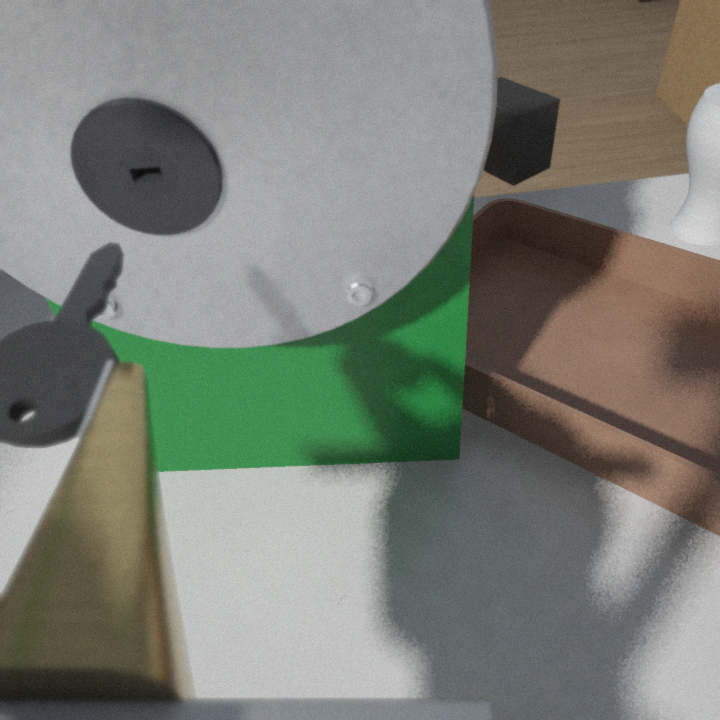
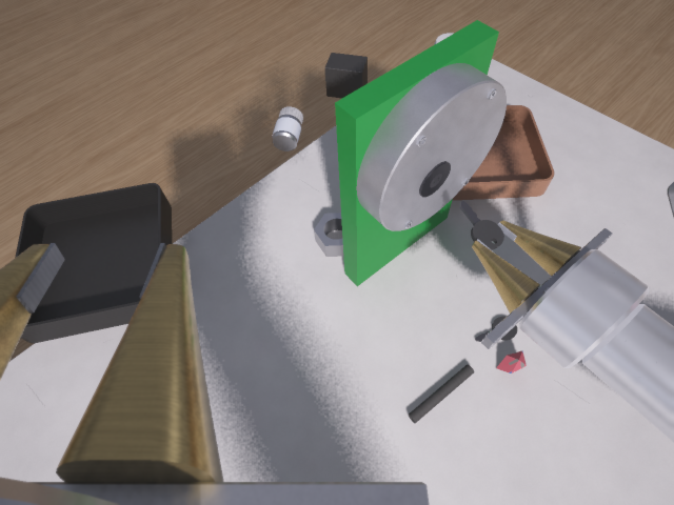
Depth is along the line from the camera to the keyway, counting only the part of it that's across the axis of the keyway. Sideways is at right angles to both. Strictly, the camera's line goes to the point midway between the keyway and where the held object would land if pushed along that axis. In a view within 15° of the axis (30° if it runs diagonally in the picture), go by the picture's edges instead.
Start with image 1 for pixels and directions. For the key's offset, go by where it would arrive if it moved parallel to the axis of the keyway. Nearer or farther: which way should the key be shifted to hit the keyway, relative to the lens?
Nearer
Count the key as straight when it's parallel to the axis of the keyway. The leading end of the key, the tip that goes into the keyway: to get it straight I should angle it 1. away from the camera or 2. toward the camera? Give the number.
1
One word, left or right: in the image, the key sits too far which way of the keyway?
right
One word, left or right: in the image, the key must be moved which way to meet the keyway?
left
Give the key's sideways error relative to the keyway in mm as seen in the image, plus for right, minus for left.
+0.8 mm
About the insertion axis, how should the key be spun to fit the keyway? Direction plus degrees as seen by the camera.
CCW 4°
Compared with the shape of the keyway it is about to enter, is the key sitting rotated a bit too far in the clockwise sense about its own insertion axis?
Yes
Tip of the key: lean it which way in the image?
Left
